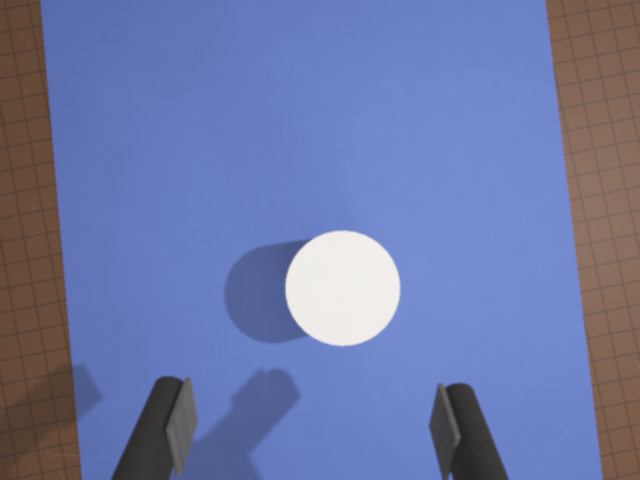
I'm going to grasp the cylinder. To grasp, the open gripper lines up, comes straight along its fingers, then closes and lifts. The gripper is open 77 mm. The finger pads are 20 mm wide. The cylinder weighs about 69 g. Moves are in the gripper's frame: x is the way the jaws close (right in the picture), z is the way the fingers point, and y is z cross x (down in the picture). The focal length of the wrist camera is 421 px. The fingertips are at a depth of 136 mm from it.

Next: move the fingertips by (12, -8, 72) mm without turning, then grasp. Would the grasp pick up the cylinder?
Yes.
